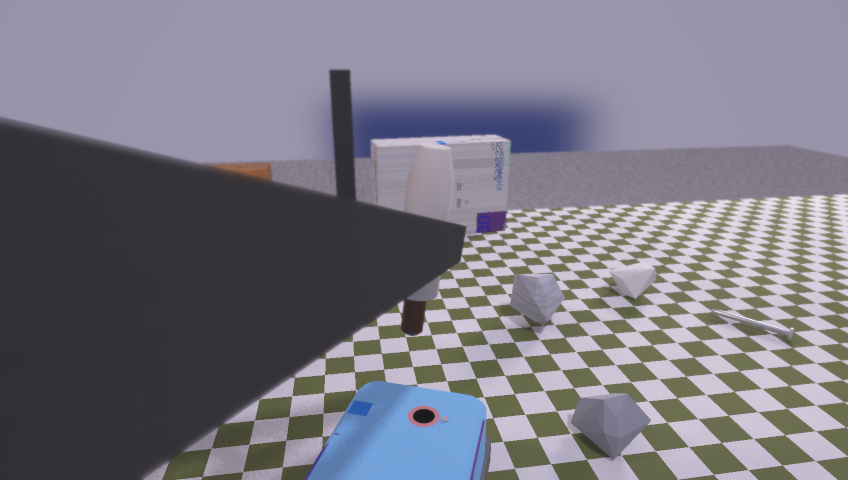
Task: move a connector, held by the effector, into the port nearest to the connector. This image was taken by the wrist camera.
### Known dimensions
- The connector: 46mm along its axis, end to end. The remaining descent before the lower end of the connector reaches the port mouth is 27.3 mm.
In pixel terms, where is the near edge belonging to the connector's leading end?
(411, 335)
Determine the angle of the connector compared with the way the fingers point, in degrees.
80°
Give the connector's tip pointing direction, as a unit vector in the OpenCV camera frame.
[-0.12, 0.94, 0.32]
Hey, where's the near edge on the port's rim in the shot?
(424, 423)
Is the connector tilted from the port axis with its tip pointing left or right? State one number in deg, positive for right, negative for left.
-7
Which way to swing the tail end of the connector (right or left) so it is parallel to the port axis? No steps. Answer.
Left
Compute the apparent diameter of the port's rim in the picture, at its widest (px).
22 px
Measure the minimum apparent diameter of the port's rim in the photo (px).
15 px
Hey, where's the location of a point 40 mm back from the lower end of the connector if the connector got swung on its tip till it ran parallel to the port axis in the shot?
(409, 171)
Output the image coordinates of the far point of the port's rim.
(423, 408)
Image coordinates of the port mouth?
(423, 416)
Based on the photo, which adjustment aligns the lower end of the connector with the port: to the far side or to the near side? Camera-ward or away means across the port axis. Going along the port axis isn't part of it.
Far side
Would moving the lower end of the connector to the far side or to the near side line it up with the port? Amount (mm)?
Far side, 2.5 mm
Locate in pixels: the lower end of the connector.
(411, 331)
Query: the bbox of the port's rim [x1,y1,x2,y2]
[412, 408, 434, 423]
